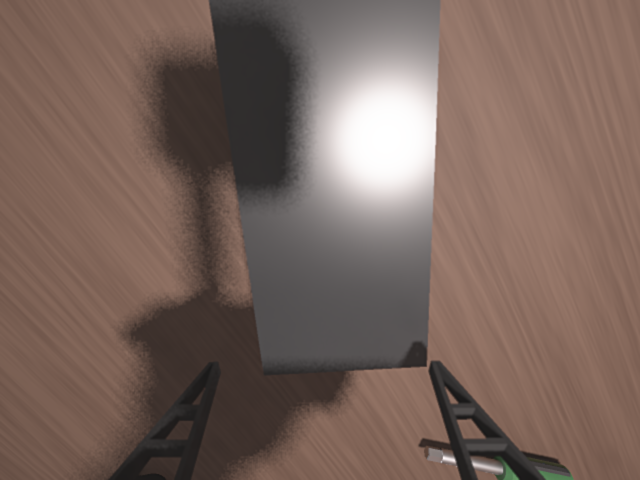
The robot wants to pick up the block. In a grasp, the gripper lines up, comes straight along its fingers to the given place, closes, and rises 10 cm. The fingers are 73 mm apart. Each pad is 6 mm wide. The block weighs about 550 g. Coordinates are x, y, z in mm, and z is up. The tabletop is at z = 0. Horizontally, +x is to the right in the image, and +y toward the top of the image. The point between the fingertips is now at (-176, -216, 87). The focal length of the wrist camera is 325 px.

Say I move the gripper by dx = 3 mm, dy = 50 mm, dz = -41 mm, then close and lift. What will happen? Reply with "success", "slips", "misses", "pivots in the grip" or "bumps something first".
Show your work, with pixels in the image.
Open fingertips: (245, 203) and (418, 201)
Their height above the table: 46 mm
Way in: clear.
The fingers overlap it by 30 mm from their tips.
Width at the pads: 65 mm
Once gripped, the pads press on it head-on.
Weight: about 550 g
Center of mass: (332, 193)
The pads can hold that.
Answer: success

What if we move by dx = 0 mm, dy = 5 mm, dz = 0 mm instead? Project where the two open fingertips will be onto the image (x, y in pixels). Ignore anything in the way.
(217, 355) and (429, 354)

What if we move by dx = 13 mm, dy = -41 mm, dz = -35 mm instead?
(275, 389) and (425, 388)

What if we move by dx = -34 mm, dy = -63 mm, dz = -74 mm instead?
(209, 370) and (326, 369)

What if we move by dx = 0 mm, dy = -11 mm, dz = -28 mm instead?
(240, 345) and (407, 343)
